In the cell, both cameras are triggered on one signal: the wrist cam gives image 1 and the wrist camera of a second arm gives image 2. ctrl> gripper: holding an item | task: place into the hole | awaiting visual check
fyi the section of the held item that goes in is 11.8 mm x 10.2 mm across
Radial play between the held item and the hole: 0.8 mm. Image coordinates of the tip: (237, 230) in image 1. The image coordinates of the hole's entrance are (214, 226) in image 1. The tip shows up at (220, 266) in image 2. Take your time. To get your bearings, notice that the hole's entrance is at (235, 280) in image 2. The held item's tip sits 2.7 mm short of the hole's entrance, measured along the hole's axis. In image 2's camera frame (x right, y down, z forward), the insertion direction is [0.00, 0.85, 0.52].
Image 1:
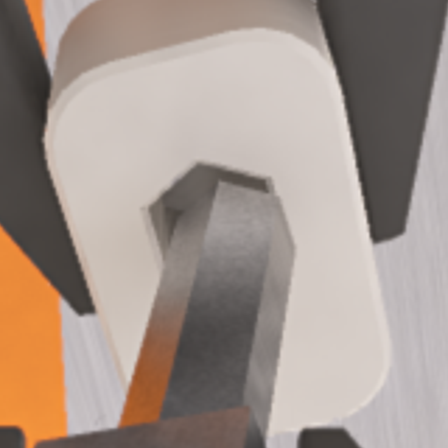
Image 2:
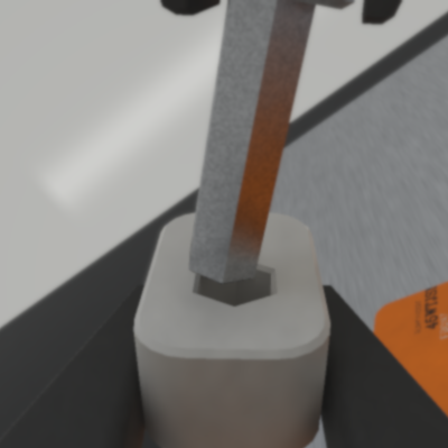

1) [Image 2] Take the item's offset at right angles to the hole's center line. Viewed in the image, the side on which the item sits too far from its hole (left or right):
Left

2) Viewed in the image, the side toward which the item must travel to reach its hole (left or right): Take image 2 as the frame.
Right
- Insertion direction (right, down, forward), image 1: [0.01, -0.57, 0.82]
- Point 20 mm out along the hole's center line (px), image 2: (235, 160)
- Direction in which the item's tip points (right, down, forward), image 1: [0.17, -0.61, 0.77]

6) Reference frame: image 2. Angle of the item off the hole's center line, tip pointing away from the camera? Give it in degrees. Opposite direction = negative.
0
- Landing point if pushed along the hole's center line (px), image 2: (220, 281)
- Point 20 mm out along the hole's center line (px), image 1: (223, 335)
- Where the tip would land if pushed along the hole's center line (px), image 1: (236, 217)
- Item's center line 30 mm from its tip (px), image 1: (195, 423)
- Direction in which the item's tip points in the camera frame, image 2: [-0.17, 0.84, 0.51]
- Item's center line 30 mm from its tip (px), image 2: (257, 70)

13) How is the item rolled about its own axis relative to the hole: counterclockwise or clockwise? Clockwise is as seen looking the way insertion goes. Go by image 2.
Counterclockwise

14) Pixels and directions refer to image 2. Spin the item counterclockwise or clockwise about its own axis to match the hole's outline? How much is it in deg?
Clockwise, 4°

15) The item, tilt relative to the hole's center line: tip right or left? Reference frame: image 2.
Left

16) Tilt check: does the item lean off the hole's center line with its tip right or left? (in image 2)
Left

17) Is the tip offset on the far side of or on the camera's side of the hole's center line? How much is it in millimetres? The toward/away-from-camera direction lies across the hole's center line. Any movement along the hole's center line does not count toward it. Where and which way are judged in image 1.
Camera's side, 1 mm
